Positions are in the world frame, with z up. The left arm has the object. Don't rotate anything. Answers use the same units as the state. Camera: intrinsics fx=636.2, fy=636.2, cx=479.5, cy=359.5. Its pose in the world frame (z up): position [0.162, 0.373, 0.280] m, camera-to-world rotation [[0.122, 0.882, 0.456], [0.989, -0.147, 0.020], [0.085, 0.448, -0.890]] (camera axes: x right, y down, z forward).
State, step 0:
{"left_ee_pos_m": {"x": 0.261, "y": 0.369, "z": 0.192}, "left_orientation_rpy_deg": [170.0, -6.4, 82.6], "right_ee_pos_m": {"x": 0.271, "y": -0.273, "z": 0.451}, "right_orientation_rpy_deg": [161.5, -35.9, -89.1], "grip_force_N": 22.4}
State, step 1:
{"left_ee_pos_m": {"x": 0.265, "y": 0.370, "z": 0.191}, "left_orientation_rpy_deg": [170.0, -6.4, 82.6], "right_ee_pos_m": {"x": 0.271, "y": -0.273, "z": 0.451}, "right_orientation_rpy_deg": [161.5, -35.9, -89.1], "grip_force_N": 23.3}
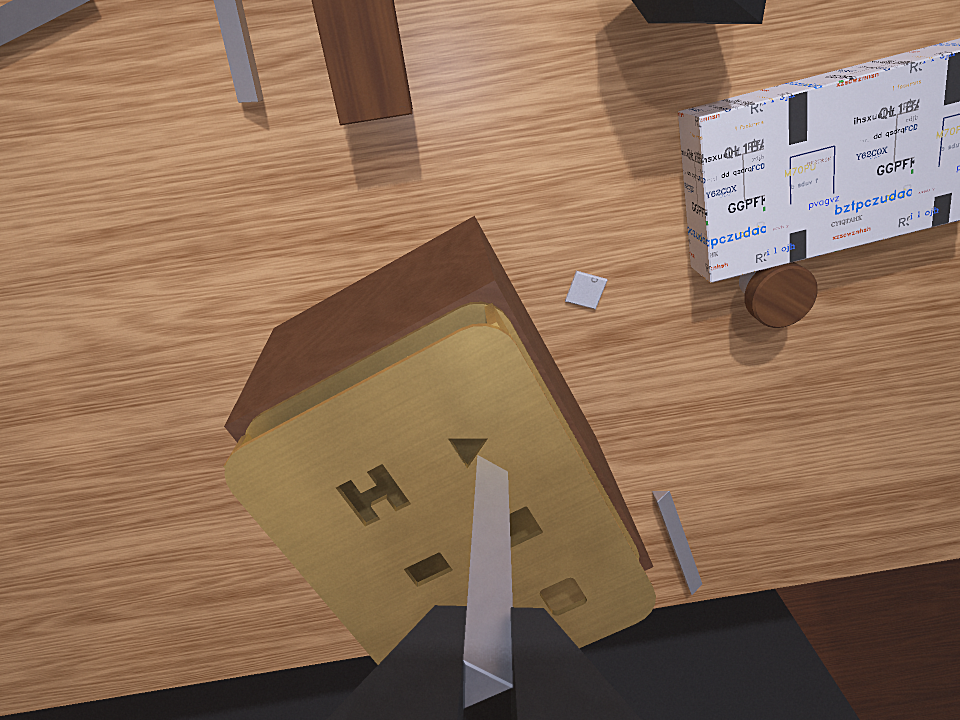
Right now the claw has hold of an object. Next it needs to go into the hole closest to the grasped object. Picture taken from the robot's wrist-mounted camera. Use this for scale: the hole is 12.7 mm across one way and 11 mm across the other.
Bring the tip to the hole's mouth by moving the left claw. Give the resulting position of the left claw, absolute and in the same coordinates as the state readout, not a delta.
{"x": 0.269, "y": 0.365, "z": 0.173}
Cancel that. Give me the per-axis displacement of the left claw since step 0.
{"x": 0.004, "y": 0.001, "z": -0.001}
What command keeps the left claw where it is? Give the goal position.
{"x": 0.265, "y": 0.370, "z": 0.191}
